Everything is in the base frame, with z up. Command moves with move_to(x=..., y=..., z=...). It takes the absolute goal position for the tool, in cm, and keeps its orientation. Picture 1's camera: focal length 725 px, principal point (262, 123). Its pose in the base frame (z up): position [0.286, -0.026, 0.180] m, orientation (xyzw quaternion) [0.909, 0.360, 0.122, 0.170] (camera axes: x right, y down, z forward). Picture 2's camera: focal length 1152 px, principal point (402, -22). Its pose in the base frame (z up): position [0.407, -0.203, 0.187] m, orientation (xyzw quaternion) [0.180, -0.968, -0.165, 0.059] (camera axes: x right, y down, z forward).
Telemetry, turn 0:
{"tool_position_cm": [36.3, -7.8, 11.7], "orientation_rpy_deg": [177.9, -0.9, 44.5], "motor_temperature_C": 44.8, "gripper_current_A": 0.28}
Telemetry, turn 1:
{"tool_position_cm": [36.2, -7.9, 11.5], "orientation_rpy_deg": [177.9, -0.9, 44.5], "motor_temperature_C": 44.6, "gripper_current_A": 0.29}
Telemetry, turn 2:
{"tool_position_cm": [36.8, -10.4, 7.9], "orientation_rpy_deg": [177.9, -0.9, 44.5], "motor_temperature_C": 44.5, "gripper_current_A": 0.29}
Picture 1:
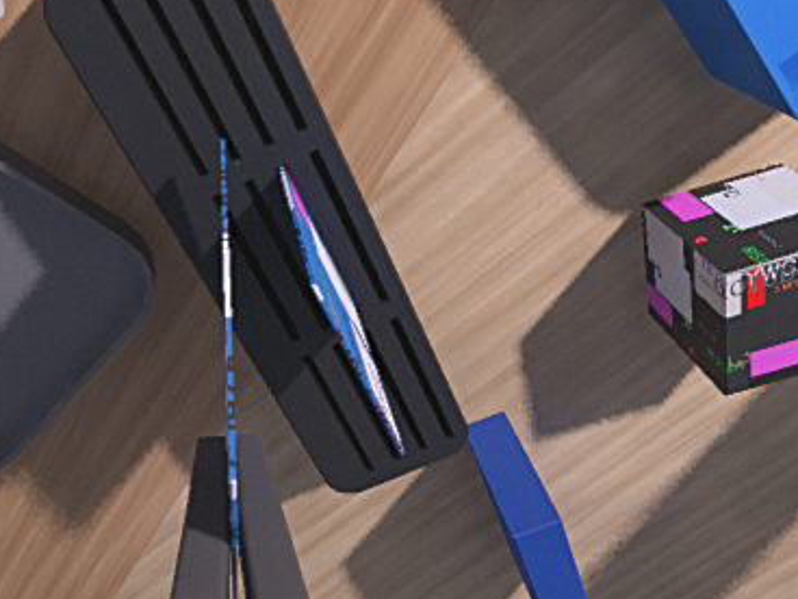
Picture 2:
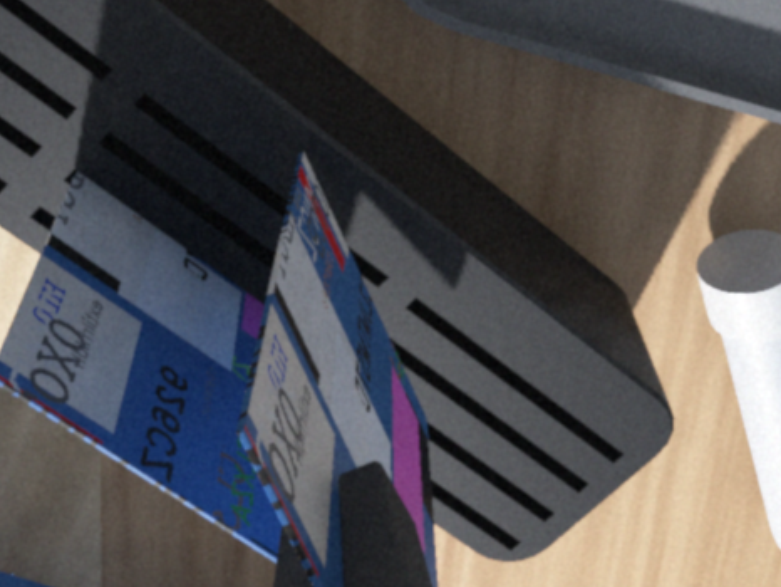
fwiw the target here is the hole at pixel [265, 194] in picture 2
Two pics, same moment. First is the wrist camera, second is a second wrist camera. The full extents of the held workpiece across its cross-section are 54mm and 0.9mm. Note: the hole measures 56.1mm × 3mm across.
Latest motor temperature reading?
44.5 C
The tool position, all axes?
[36.8, -10.4, 7.9]
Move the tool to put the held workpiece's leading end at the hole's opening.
move_to(x=38.9, y=-11.2, z=7.2)
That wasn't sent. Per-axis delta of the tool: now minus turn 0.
[0.5, -2.6, -3.8]
